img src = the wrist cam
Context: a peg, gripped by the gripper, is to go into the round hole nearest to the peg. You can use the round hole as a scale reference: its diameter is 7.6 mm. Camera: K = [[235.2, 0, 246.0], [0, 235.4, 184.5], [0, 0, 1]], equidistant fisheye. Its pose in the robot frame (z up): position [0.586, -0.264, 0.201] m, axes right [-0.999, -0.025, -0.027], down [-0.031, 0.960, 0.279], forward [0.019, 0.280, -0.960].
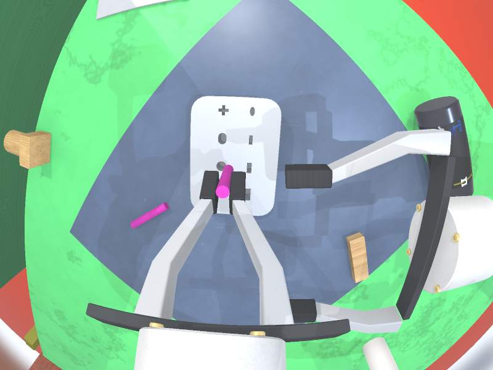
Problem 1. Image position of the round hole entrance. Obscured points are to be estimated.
(221, 166)

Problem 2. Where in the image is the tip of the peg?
(228, 169)

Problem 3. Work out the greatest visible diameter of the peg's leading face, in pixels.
10

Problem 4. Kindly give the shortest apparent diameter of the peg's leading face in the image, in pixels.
10

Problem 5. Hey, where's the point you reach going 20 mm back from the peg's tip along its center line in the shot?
(226, 177)

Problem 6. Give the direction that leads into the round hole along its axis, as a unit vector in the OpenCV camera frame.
[0.03, -0.28, 0.96]

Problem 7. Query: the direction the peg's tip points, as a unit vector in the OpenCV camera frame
[0.00, -0.32, 0.95]

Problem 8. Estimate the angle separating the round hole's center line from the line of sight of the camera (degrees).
14

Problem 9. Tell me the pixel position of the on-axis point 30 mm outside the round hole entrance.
(215, 175)

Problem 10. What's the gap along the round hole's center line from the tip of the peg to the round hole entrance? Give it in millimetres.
Can't tell exactly from nearly end-on: about 7 to 26 mm. A side view would help.

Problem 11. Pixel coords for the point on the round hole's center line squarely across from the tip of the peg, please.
(219, 169)

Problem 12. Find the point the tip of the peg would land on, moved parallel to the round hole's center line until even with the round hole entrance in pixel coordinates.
(230, 166)

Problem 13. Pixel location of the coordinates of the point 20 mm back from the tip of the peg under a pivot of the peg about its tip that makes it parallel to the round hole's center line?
(225, 176)

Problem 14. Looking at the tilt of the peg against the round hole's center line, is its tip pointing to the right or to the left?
Left

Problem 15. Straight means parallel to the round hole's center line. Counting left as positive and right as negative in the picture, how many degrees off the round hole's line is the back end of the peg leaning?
-2°

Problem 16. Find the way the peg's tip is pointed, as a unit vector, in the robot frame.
[0.03, -0.04, -1.00]

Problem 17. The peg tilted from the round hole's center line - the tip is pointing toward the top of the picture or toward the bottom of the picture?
Up

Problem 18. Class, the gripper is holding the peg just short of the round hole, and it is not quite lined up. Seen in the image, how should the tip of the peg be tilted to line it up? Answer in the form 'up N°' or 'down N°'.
down 2°

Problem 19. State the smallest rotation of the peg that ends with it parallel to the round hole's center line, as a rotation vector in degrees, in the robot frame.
[2, 2, 0]

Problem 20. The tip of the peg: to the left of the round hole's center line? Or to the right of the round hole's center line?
Right

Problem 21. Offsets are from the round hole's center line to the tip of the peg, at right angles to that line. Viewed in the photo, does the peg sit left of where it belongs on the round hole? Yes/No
No

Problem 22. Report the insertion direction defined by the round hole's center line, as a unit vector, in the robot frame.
[0.00, 0.00, -1.00]

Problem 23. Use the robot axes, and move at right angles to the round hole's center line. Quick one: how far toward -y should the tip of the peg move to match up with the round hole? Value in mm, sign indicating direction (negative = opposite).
-0.2
